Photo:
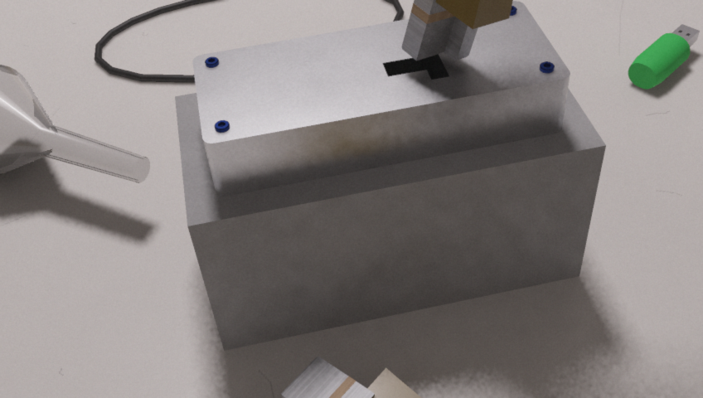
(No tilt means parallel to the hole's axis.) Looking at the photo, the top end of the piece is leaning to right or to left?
right
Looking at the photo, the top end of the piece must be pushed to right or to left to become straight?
left
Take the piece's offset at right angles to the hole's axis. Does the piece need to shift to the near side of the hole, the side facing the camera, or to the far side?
near
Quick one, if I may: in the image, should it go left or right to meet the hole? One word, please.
left
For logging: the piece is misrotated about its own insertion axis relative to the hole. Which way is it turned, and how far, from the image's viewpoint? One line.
counterclockwise 27.1 degrees
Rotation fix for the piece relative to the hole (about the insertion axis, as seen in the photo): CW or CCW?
CW
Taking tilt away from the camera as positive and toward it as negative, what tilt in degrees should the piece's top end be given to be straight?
-3.5°
